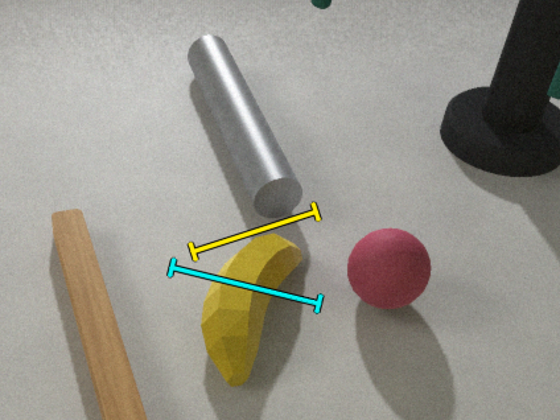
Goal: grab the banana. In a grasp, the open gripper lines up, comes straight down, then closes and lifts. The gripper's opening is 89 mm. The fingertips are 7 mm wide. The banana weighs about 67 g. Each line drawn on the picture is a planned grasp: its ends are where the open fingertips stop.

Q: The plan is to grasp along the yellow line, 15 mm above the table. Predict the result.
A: The fingers miss it, and close on air.
